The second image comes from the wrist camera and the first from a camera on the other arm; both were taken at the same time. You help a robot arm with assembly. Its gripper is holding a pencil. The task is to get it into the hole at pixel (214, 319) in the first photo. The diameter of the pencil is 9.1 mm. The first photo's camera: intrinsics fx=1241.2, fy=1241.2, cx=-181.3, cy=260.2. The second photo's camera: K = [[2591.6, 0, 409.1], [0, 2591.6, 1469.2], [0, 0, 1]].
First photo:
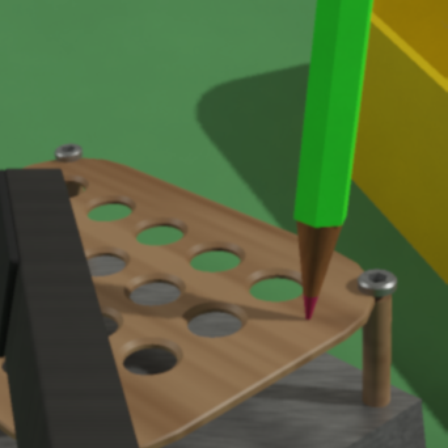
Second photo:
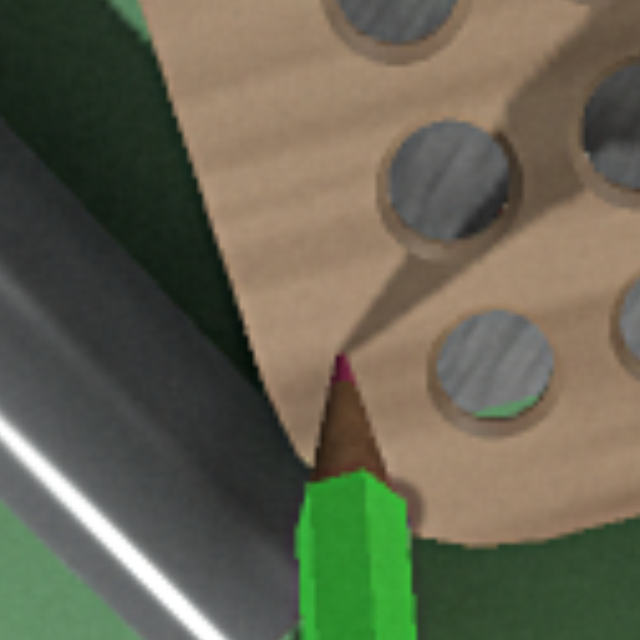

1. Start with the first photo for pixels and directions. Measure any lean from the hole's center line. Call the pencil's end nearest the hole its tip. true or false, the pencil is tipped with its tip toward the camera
true
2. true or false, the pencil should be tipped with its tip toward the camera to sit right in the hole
false
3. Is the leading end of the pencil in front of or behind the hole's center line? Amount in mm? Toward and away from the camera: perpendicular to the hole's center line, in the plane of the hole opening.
1.0 mm in front
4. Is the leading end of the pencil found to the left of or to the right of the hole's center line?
Right
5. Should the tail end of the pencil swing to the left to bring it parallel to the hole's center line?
Yes
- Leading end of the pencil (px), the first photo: (308, 318)
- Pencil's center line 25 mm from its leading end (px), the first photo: (322, 191)
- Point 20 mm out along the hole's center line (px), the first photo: (207, 226)
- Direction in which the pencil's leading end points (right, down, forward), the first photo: [0.07, 0.90, 0.43]
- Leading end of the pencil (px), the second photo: (341, 356)
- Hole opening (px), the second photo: (449, 188)
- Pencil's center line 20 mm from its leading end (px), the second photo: (350, 515)
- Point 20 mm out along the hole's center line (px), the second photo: (457, 308)
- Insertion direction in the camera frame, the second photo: [-0.02, -0.77, 0.64]
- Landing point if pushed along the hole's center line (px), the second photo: (341, 355)
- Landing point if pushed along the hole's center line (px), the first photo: (308, 319)
